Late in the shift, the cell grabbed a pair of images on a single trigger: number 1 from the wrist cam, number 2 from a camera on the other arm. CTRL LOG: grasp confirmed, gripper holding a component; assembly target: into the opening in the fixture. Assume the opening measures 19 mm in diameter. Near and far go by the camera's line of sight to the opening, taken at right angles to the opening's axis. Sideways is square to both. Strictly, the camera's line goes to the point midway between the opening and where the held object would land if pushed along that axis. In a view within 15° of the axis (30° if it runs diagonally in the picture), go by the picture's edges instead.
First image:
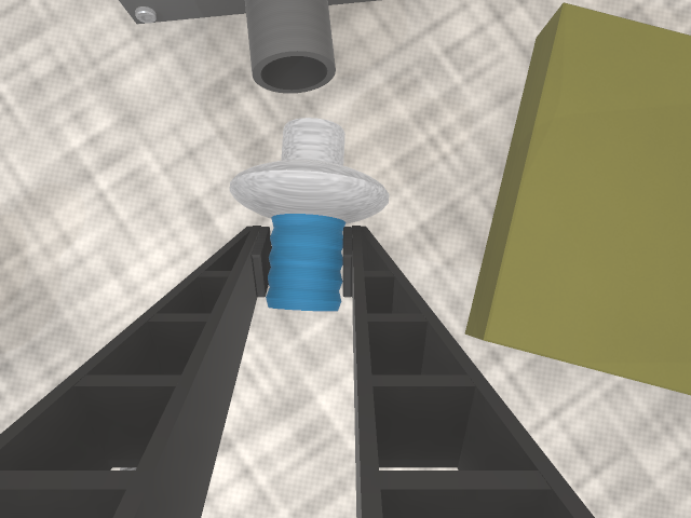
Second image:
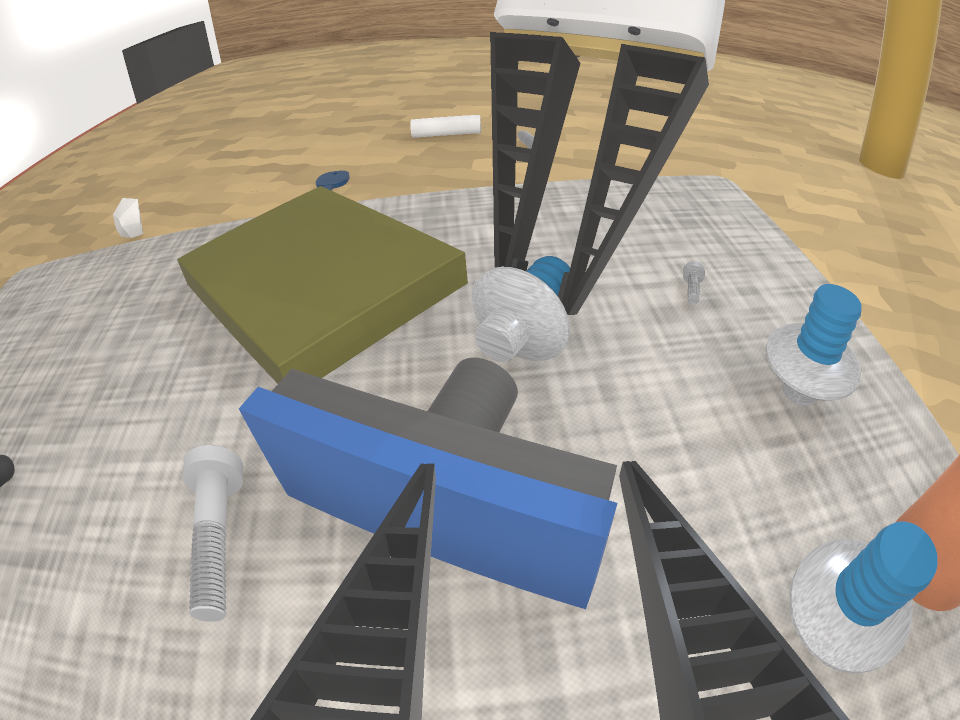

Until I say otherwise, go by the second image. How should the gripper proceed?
Tilt the component's tail end 8.4 degrees to the left and 4.4 degrees further from the camera, pivoting on its tip. Move the component 4.5 mm to the right. Then slide it straight in.
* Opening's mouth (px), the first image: (294, 74)
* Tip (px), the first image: (314, 129)
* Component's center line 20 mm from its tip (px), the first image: (310, 200)
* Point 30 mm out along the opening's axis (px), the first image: (305, 176)
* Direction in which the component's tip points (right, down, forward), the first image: [0.05, -1.00, 0.08]
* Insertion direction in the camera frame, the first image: [-0.11, -0.99, 0.07]
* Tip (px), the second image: (493, 344)
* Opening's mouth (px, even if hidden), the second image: (485, 383)
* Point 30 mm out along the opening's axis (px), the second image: (516, 330)
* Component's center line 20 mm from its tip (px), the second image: (520, 313)
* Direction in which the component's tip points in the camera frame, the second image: [-0.54, 0.60, -0.60]
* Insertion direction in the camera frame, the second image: [-0.39, 0.63, -0.67]
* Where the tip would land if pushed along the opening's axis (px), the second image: (474, 376)
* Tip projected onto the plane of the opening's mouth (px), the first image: (307, 69)

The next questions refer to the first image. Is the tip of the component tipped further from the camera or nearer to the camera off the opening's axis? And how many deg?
0.3 degrees further
